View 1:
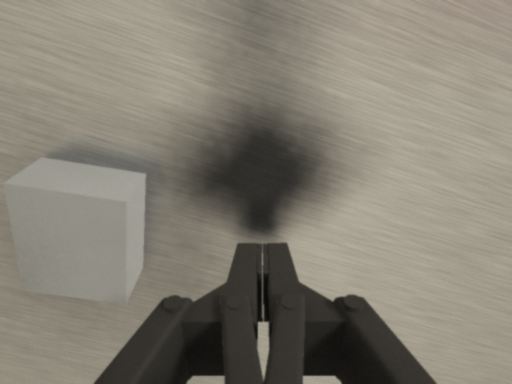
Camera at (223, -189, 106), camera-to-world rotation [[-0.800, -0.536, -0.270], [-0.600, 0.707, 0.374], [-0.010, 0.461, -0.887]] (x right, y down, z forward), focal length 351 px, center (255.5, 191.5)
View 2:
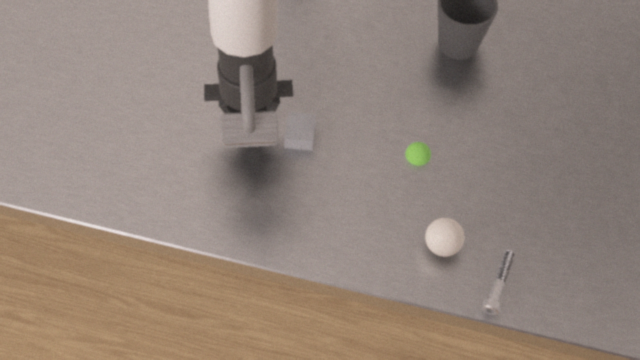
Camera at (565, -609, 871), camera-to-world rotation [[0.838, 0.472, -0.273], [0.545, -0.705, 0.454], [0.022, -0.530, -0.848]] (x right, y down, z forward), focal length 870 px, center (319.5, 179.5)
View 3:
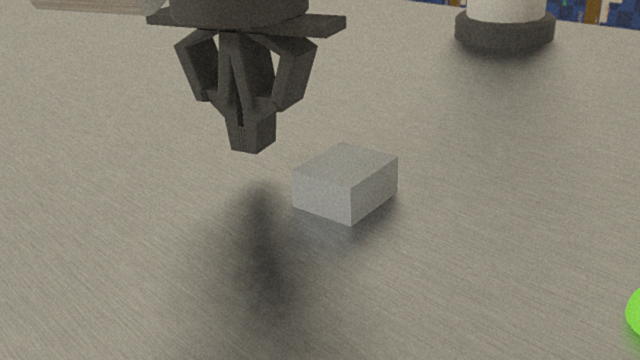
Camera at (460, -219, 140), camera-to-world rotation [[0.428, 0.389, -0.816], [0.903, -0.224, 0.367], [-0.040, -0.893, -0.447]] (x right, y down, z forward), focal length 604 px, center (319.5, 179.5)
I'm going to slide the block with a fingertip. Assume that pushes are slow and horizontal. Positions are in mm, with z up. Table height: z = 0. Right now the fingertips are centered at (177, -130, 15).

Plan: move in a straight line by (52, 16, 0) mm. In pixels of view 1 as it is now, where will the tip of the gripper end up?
(96, 220)

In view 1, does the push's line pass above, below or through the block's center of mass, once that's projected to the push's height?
Above it

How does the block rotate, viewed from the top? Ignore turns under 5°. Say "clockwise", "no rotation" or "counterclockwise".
counterclockwise
